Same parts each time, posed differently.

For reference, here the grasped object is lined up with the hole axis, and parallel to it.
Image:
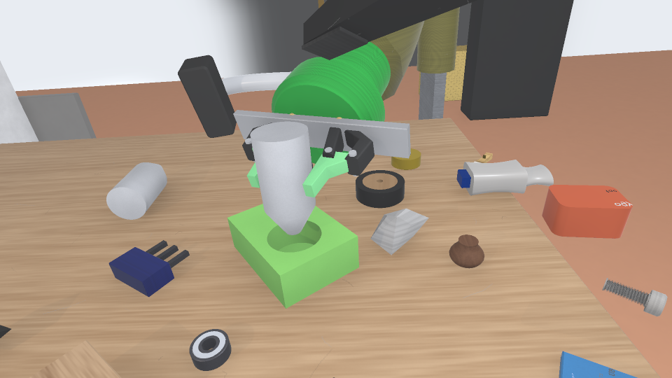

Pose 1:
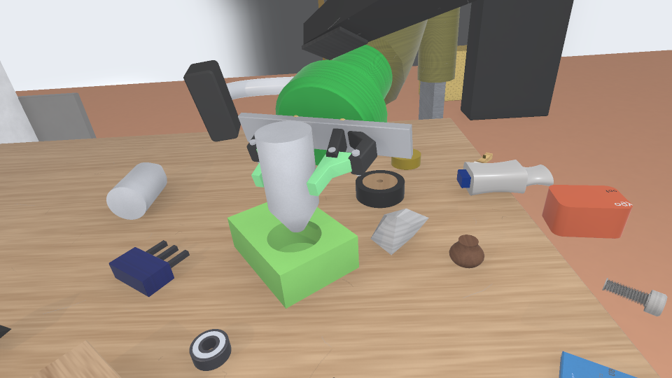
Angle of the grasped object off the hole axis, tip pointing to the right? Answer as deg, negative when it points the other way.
0

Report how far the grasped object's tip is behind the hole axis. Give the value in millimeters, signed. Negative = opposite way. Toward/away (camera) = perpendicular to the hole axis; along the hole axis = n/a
3.3

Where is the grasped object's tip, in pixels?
(297, 227)

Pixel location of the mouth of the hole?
(294, 235)

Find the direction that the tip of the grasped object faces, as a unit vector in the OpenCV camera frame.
[0.06, 0.85, 0.52]

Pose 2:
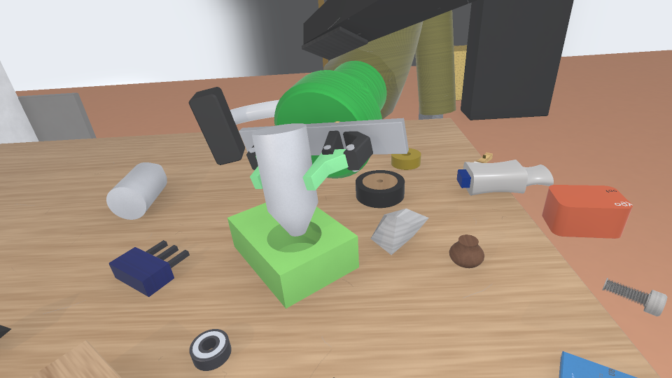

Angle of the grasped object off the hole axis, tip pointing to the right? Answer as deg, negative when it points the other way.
2

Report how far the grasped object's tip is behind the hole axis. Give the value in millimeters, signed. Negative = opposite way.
-1.5

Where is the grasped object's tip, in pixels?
(297, 232)

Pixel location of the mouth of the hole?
(294, 235)

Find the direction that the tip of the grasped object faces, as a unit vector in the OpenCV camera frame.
[0.13, 0.94, 0.32]

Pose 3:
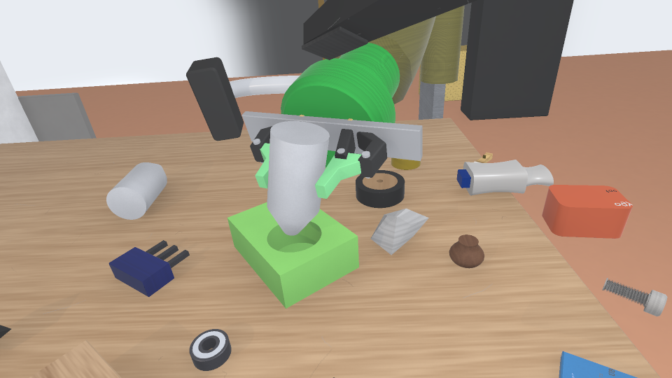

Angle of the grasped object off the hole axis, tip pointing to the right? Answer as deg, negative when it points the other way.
-11

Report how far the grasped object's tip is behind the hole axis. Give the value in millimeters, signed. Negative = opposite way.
-2.3

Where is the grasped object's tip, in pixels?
(291, 230)

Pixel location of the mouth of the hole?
(294, 235)

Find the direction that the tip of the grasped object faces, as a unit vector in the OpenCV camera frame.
[-0.13, 0.85, 0.51]

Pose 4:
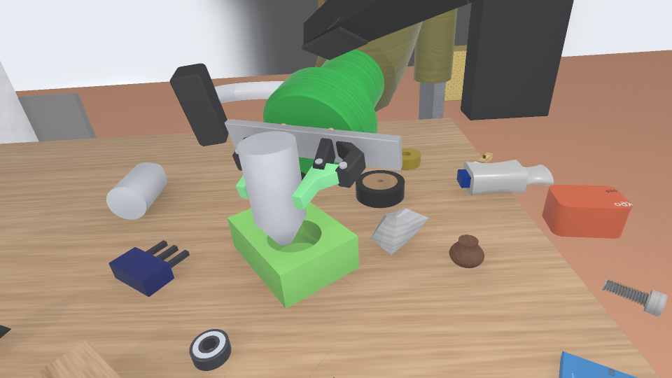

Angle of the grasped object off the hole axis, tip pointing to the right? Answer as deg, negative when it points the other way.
1

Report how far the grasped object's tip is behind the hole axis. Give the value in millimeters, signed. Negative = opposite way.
-4.1

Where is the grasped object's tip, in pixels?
(285, 240)

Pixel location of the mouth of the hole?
(294, 235)

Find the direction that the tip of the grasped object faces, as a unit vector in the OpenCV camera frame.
[0.08, 0.86, 0.51]

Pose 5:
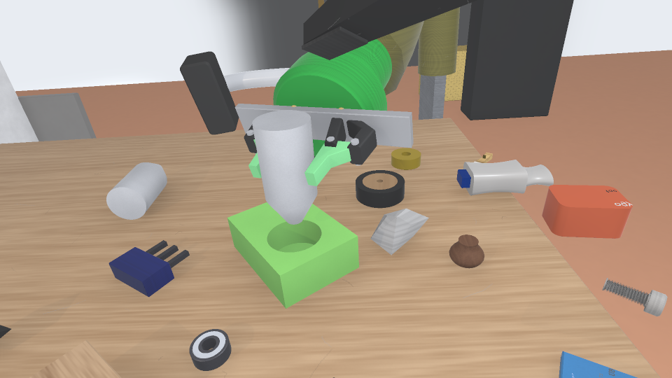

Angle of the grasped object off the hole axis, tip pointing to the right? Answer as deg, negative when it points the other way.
0

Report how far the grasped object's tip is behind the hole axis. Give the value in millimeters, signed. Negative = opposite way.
2.3

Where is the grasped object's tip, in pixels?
(294, 219)

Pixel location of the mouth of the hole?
(294, 235)

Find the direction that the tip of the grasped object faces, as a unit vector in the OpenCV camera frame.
[0.05, 0.86, 0.51]

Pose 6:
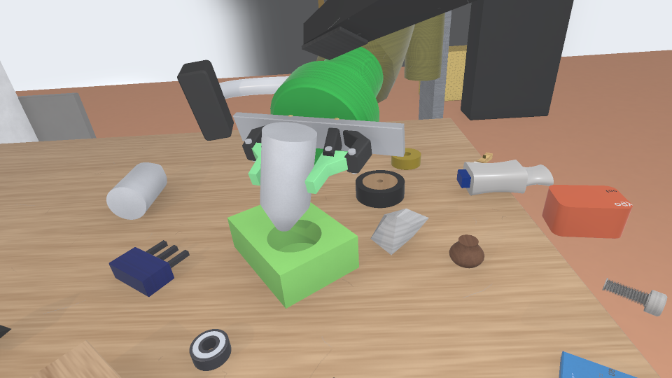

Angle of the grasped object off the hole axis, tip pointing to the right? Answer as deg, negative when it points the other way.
-10

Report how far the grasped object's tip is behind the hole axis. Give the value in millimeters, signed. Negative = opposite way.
9.6

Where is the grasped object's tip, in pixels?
(283, 226)

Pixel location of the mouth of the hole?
(294, 235)

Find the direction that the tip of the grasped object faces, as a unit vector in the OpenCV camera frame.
[-0.12, 0.87, 0.48]
